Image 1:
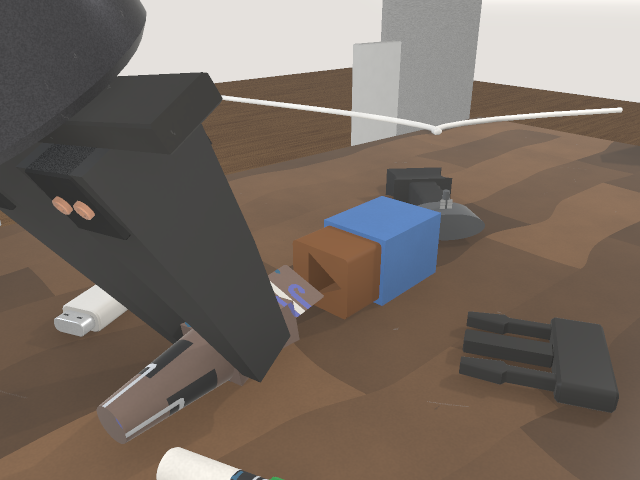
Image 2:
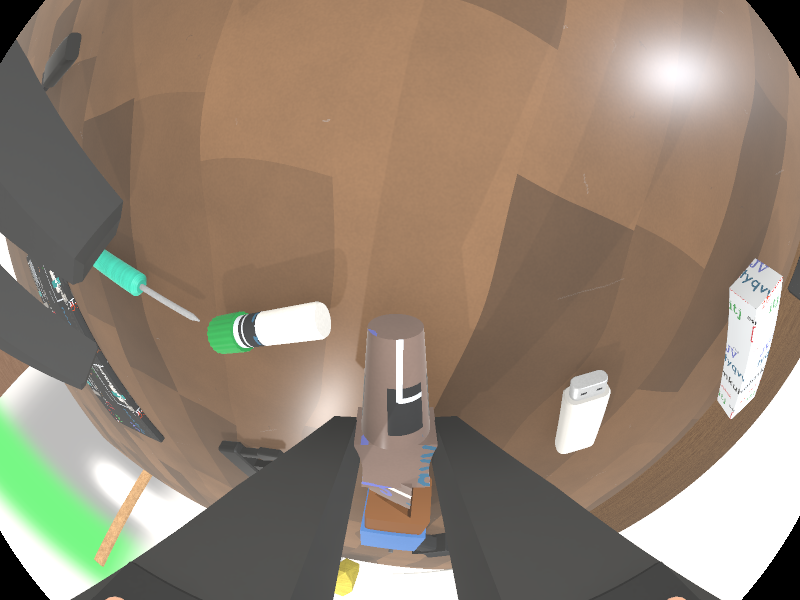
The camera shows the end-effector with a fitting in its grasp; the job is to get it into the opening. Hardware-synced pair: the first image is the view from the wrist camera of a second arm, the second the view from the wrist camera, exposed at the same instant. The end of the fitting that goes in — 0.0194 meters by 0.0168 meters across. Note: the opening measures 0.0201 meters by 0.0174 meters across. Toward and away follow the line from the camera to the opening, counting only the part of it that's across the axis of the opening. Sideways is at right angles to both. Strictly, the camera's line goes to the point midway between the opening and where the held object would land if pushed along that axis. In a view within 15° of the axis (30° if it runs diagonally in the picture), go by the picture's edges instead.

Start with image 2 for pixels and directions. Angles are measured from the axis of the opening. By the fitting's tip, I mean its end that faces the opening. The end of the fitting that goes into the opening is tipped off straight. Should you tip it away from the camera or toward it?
away

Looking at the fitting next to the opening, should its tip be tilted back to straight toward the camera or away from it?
Its tip should be tilted back away from the camera.

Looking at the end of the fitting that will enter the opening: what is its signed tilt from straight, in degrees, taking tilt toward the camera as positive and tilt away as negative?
3°

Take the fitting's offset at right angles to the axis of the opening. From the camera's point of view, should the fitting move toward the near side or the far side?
Toward the far side.

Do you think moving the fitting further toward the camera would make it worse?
Yes

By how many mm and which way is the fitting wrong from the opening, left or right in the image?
3 mm left

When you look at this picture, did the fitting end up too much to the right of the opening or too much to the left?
left

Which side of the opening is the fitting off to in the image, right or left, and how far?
Left, 3 mm

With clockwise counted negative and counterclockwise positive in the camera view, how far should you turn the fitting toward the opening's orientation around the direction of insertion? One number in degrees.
-6°

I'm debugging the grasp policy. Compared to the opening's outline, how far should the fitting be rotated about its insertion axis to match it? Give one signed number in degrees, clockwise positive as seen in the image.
6°

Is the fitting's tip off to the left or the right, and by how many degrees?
The right, 6°

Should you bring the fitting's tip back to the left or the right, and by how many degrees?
The left, 6°

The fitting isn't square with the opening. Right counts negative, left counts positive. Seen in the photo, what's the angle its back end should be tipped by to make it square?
-6°
